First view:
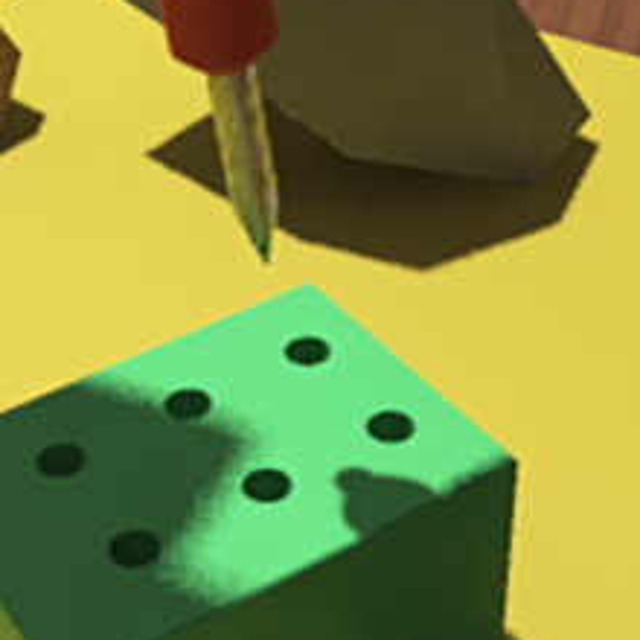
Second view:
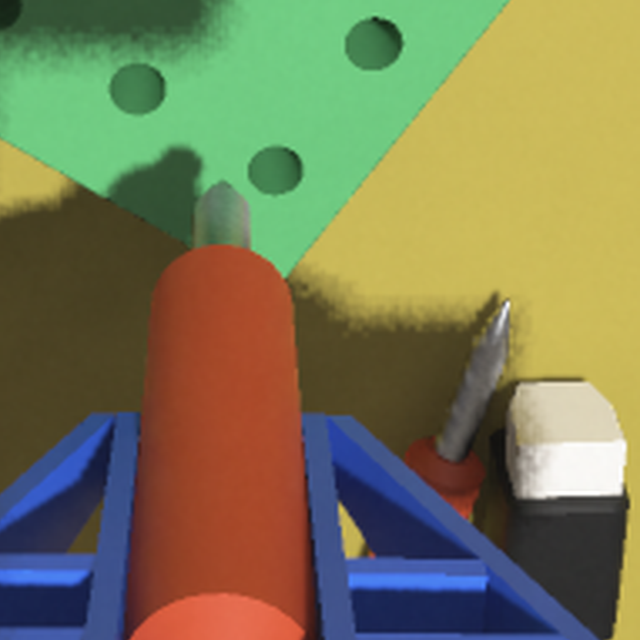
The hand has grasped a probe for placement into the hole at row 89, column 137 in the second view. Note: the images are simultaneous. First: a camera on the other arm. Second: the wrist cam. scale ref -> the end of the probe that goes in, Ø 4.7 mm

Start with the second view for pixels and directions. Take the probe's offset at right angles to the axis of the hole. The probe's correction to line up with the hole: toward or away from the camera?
Away
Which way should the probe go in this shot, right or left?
It should go left.
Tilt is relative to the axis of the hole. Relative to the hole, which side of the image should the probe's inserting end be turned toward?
Left
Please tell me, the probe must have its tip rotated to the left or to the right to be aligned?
To the left.
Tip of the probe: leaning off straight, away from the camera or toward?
Away
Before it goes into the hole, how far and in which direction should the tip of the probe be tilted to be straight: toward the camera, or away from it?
7° toward the camera
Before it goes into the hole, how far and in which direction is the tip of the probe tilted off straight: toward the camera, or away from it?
7° away from the camera
